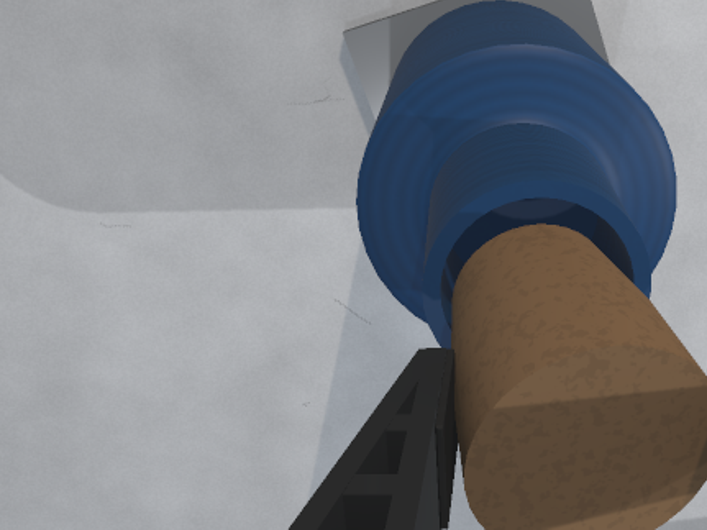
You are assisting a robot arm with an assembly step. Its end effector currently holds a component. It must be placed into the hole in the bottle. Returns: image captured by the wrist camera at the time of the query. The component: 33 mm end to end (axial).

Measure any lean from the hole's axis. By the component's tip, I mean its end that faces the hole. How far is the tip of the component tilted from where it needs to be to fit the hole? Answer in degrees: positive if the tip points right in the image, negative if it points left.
-6°

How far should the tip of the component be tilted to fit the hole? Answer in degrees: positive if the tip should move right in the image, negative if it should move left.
+6°

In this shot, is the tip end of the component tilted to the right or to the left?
It's tilted to the left.

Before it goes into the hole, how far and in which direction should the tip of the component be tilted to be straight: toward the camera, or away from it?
9° away from the camera

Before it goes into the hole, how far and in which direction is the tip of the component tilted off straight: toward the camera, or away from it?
9° toward the camera

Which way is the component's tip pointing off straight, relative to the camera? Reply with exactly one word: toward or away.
toward

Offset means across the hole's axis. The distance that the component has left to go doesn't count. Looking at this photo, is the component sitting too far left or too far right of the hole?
It's sitting too far left.
